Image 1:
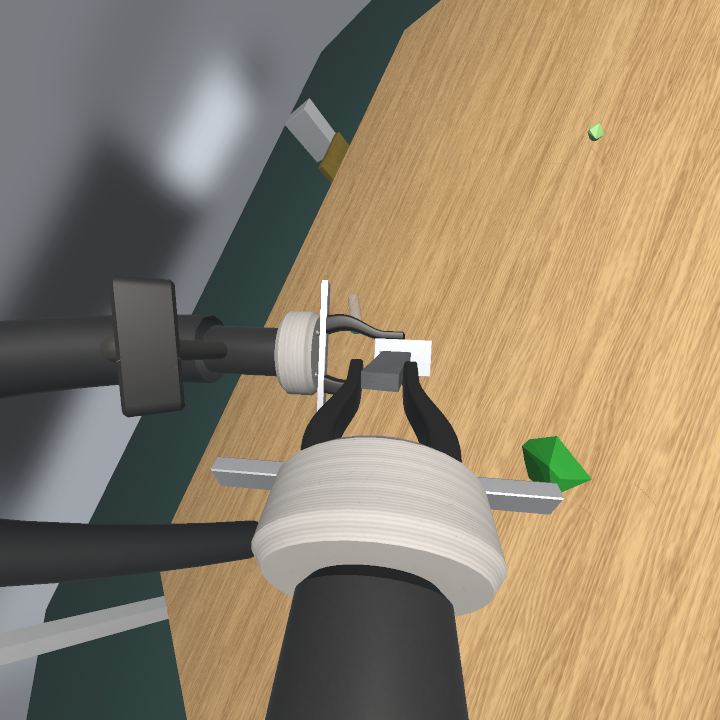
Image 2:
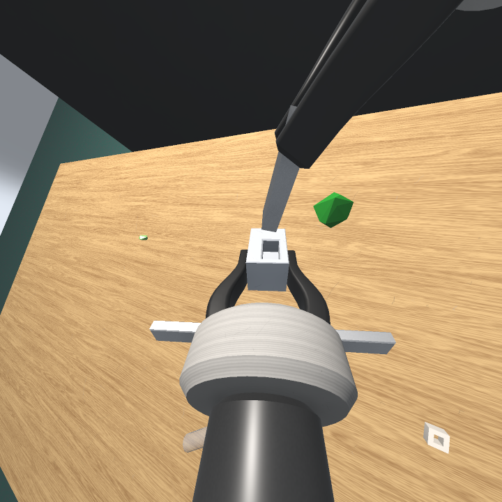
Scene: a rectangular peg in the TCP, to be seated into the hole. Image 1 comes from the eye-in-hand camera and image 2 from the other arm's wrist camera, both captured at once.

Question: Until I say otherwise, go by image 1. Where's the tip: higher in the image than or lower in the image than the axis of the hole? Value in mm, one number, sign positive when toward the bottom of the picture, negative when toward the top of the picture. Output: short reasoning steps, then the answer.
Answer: Tip at [396, 358], hole at [394, 360]
Gap along the axis ≈ 21.8 mm
Pushed straight in, it lands at [395, 358]
Its miss has a component of 2.2 px toward the top of the picture
Scale that way ≈ 1.27 px/mm
Offset = 2.2 / 1.27 = 1.7 mm
Answer: -1.7

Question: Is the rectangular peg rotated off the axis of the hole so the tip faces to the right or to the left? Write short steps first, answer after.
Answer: Tip at [396, 358]
50 mm back along its center line: [382, 377]
If it were straight, that would be at [401, 357]
The difference has a component of 18.3 px to the left
At about 1.88 px/mm, that's 18.3 / 1.88 = 9.7 mm
Its rear end leans asin(9.7 / 50) = 11° that way, so its tip points to the right
Answer: right

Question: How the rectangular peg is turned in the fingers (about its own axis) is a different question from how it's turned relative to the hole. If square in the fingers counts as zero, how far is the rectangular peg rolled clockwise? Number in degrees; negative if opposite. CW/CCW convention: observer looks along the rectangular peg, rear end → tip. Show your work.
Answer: Across its tip, its midline runs from [382, 357] to [410, 358]
Square in the fingers, that would run from [382, 356] to [410, 359]
So it's rolled about 1° anticlockwise
Answer: -1

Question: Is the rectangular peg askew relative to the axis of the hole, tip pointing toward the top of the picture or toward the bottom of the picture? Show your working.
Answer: Tip at [396, 358]
50 mm back along its center line: [382, 377]
If it were straight, that would be at [401, 357]
The difference has a component of 19.6 px toward the bottom of the picture
At about 1.87 px/mm, that's 19.6 / 1.87 = 10.5 mm
Its rear end leans asin(10.5 / 50) = 12° that way, so its tip points toward the top of the picture
Answer: up

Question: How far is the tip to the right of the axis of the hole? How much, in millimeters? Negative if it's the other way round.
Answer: 0.9
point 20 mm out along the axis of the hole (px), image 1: [395, 360]
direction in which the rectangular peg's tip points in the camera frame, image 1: [0.28, -0.24, 0.93]
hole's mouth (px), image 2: [271, 248]
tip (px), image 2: [269, 220]
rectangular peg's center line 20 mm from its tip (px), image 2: [277, 194]
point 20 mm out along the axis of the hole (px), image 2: [271, 223]
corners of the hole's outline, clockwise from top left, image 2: [263, 239], [279, 239], [280, 258], [262, 258]
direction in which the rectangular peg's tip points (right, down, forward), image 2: [-0.16, 0.63, 0.76]
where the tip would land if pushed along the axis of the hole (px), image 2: [268, 247]

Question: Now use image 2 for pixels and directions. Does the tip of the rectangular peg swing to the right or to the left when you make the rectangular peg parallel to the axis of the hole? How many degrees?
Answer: 13 degrees right

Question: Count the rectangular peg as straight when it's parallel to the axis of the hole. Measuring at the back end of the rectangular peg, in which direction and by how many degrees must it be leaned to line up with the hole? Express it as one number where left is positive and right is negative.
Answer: +13°

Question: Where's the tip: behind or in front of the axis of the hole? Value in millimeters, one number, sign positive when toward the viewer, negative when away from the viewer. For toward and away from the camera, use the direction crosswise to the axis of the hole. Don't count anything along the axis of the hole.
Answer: -0.8
